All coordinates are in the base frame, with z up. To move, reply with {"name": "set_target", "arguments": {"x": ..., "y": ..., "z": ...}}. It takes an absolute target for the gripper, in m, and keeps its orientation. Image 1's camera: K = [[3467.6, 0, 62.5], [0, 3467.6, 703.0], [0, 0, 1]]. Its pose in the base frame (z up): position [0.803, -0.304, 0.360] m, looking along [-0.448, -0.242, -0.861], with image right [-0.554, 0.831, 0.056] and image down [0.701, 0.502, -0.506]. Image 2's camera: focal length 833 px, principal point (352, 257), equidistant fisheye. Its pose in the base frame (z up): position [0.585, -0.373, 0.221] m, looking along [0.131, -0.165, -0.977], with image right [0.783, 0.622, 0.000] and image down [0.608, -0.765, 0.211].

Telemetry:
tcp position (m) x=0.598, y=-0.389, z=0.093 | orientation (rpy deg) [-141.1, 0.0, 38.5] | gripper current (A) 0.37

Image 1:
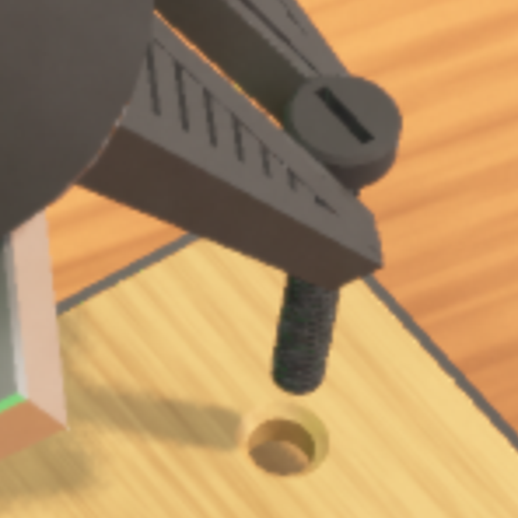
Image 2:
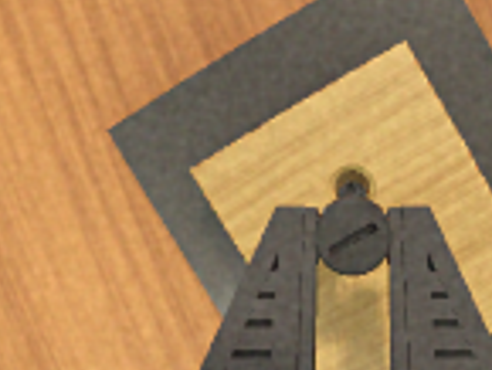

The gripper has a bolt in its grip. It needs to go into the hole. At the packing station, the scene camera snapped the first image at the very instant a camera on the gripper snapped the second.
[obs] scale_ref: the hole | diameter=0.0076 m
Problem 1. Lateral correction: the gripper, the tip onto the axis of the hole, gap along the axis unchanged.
{"name": "set_target", "arguments": {"x": 0.598, "y": -0.389, "z": 0.093}}
